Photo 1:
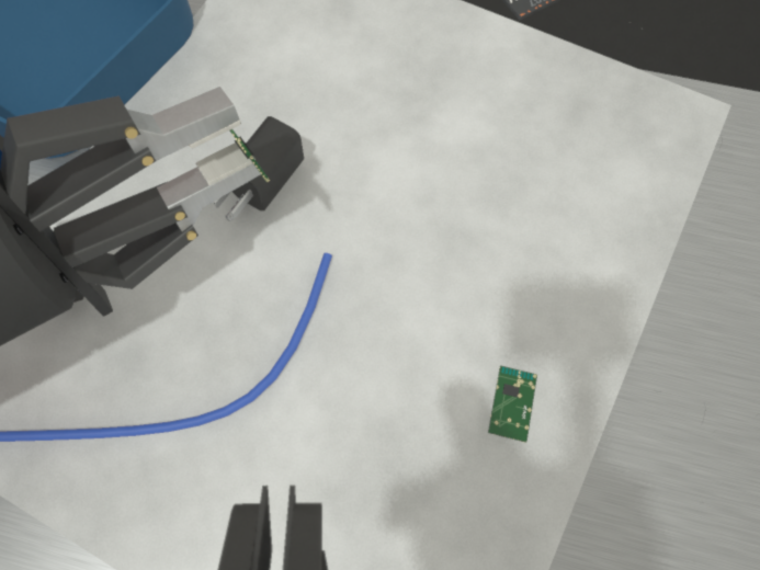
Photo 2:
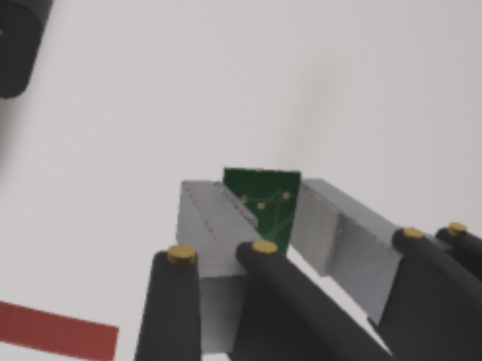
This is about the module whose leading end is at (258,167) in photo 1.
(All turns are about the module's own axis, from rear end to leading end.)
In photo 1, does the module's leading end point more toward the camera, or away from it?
toward

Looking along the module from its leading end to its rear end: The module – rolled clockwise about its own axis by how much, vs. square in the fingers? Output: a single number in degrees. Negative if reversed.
-11.5
